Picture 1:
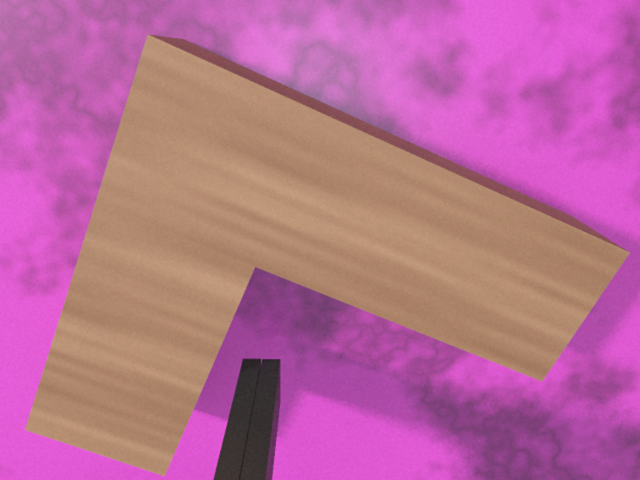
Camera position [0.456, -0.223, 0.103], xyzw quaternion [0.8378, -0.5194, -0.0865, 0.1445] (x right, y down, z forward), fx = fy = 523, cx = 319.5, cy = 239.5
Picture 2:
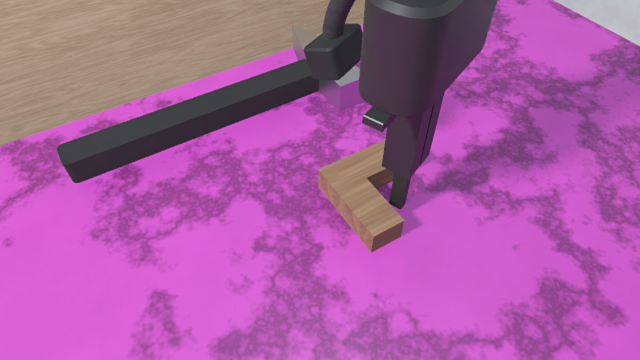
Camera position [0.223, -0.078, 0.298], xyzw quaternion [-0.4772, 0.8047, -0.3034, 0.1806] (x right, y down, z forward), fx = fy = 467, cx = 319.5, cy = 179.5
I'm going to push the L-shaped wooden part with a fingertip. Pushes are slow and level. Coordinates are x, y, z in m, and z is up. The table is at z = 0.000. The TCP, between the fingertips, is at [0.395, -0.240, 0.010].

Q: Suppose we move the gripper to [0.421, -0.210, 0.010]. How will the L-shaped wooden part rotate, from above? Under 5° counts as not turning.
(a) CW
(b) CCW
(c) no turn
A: a

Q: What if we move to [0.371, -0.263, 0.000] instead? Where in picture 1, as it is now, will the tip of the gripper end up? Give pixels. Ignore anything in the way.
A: [309, 464]

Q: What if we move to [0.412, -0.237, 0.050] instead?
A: [259, 447]
